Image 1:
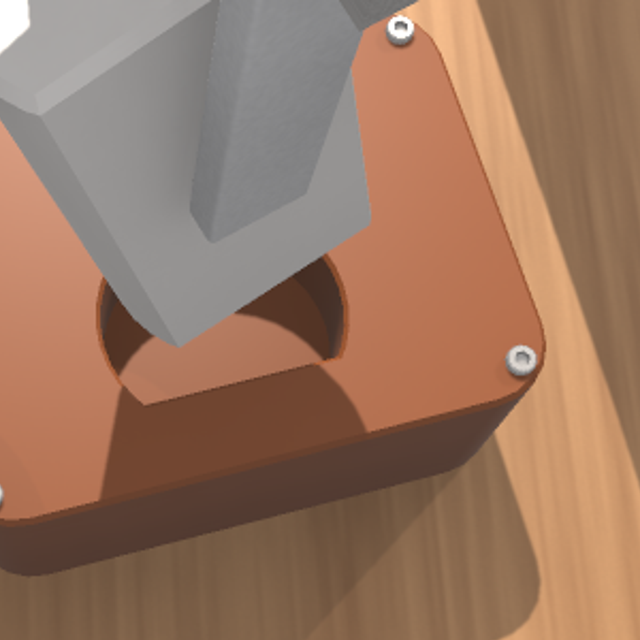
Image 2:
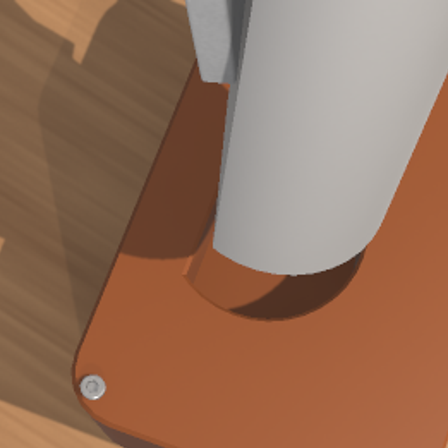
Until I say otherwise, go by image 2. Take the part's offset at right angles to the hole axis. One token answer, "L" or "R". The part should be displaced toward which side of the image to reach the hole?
L
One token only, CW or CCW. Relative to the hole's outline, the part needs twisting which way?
CW
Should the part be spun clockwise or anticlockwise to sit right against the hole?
clockwise
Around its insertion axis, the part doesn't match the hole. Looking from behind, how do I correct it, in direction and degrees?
Clockwise by 15°
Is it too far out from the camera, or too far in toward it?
Too far in toward the camera, 1.1 mm.
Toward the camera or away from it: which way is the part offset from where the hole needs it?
Toward
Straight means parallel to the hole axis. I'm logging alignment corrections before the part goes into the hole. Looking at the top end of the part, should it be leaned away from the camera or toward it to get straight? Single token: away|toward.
toward
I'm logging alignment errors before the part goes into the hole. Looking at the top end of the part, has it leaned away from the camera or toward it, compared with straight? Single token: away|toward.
away
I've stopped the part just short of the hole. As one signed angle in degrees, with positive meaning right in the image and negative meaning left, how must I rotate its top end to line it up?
-4°
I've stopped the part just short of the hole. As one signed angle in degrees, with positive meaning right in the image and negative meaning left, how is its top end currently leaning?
4°
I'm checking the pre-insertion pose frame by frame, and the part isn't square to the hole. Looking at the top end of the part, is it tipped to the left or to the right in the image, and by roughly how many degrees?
To the right, about 4°
